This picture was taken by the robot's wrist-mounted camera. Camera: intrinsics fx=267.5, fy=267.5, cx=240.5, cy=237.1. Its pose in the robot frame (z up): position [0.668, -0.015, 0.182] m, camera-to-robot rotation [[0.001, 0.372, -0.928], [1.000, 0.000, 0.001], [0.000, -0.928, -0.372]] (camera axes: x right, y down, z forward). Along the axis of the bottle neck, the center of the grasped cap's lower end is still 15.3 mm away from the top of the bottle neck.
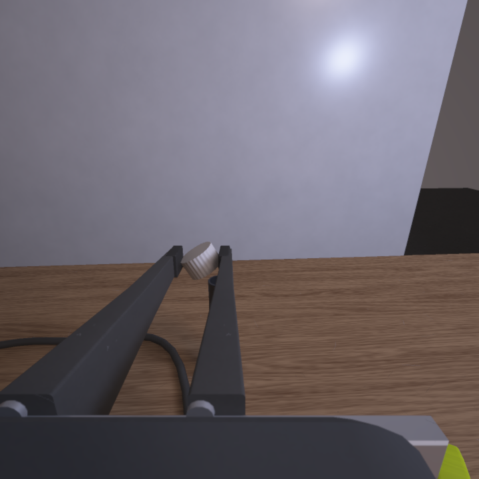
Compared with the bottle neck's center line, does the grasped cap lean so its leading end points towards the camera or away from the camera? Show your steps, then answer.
Leading end at (206, 268)
10 mm back along its center line: (198, 255)
If it were straight, that would be at (206, 253)
The difference has a component of 0.5 px away from the camera
At about 0.71 px/mm, that's 0.5 / 0.71 = 0.7 mm
Its top leans asin(0.7 / 10) = 4° that way, so its leading end points towards the camera
Final answer: towards
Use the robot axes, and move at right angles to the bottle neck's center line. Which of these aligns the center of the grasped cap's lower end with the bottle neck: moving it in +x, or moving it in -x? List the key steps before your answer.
Move right ≈ 7.2 mm, along [-0.12, 0.99, 0.00]
Move away from the camera ≈ 10.8 mm, along [-0.99, -0.12, 0.00]
x: 7.2 × -0.12 + 10.8 × -0.99 = -11.6 mm
Final answer: -x
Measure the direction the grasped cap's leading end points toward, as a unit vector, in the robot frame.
[0.02, 0.49, -0.87]
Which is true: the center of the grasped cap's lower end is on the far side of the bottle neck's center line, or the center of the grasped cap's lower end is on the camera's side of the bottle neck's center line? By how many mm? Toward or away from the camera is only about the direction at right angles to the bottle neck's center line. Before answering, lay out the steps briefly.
Leading end at (206, 268), bottle neck at (218, 280)
Gap along the axis ≈ 15.3 mm
Pushed straight on, it lands at (207, 289)
Its miss has a component of 8.7 px towards the camera
Scale that way ≈ 0.81 px/mm
Offset = 8.7 / 0.81 = 10.7 mm
Final answer: 10.7 mm to the camera's side
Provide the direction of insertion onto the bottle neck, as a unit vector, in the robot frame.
[0.00, 0.00, -1.00]
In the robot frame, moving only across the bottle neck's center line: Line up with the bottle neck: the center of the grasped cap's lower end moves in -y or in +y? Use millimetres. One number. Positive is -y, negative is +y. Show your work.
Move right ≈ 7.2 mm, along [-0.12, 0.99, 0.00]
Move away from the camera ≈ 10.8 mm, along [-0.99, -0.12, 0.00]
y: 7.2 × 0.99 + 10.8 × -0.12 = 5.8 mm
Final answer: -5.8
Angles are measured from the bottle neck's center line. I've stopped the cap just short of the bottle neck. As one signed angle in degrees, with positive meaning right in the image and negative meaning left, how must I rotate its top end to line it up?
29°
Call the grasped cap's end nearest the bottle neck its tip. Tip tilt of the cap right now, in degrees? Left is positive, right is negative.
-29°
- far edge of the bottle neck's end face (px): (218, 274)
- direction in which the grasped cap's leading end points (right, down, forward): [0.49, 0.81, 0.31]
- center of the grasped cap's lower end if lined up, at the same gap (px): (217, 260)
